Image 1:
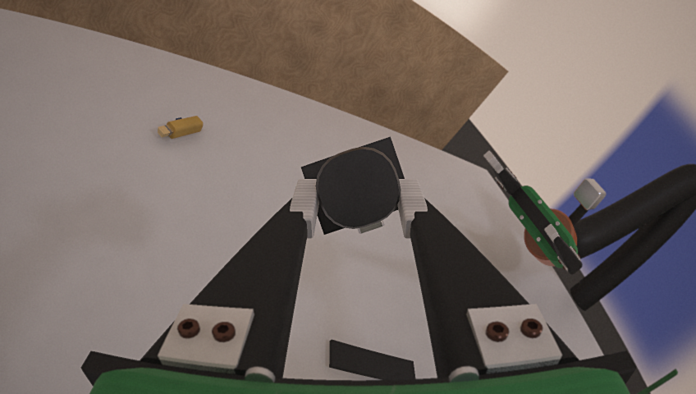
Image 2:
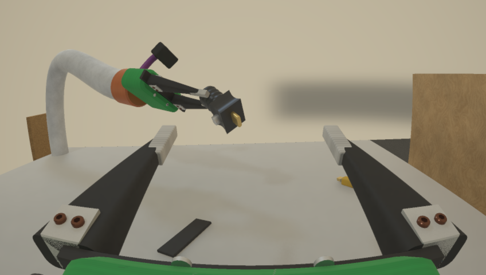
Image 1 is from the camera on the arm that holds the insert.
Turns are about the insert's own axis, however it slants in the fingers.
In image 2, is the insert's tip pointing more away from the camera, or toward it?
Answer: Toward
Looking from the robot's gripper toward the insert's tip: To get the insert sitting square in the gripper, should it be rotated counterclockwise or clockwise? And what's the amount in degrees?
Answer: 19° clockwise
